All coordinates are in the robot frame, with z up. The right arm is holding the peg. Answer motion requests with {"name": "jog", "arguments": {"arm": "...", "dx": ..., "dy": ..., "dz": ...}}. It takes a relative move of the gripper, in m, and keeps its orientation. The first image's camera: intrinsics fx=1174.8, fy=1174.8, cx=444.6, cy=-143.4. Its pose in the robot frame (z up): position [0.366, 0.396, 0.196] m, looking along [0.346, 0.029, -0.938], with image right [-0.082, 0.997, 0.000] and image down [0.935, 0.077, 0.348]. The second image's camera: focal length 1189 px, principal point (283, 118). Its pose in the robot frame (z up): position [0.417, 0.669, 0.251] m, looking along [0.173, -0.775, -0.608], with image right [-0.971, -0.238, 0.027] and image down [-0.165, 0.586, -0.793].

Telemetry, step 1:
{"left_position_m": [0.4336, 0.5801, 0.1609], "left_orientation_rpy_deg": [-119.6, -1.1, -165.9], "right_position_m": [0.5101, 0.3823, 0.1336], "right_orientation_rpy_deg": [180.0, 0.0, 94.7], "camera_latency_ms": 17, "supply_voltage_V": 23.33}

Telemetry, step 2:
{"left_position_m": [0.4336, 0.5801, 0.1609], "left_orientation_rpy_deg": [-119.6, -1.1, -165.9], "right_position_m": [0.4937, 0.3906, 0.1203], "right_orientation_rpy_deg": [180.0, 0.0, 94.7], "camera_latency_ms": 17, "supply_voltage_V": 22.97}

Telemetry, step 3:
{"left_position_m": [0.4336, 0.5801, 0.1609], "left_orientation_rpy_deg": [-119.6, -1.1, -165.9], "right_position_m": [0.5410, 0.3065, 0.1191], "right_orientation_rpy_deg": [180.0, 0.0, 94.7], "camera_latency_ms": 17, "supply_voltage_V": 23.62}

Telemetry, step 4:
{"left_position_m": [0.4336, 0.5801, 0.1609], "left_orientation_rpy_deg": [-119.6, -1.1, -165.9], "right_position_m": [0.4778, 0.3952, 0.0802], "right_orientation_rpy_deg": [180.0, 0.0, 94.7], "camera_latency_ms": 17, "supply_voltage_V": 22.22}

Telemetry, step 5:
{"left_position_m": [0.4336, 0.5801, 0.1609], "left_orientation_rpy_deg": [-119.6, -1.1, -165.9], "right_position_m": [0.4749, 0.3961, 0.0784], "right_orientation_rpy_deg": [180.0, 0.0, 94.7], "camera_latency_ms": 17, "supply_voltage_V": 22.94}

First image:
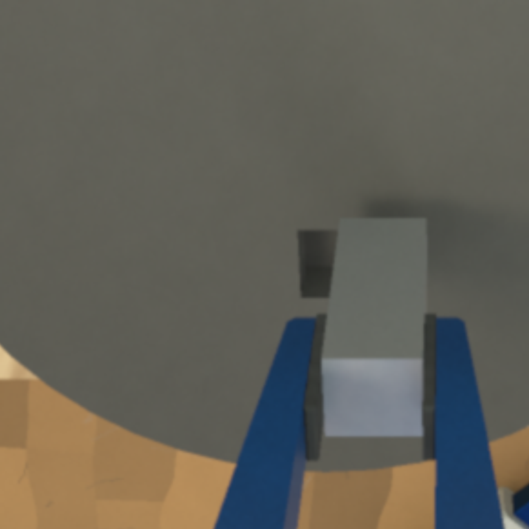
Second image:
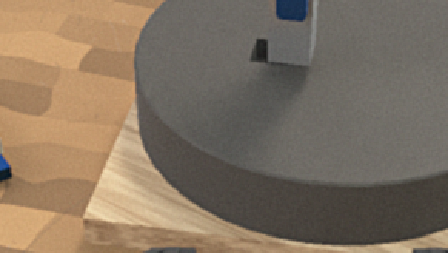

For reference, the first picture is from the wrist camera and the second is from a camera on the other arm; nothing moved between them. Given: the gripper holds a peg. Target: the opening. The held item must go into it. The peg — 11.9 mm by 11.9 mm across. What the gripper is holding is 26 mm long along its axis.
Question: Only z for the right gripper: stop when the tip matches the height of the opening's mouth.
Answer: {"name": "jog", "arguments": {"arm": "right", "dx": 0.0000, "dy": 0.0000, "dz": -0.0052}}
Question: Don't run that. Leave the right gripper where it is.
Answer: {"name": "jog", "arguments": {"arm": "right", "dx": 0.0000, "dy": 0.0000, "dz": 0.0000}}
